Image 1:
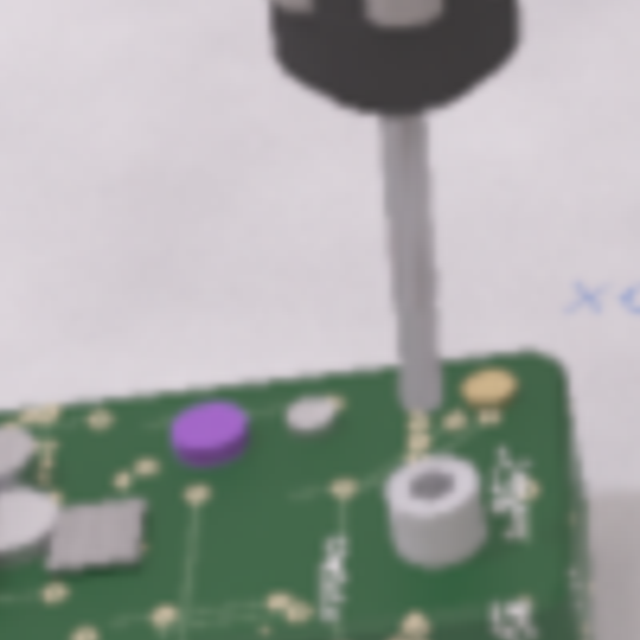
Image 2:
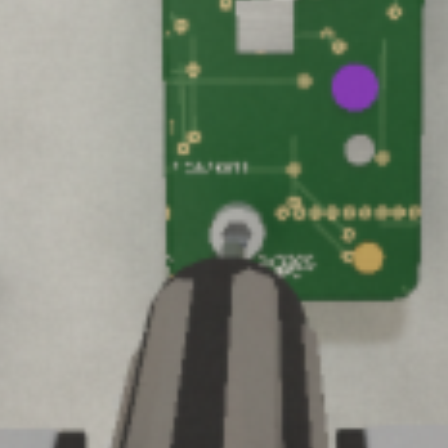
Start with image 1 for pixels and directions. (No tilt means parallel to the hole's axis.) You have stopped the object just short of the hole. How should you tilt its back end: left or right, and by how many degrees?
Left, 5.0°
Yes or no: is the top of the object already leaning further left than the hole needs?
no
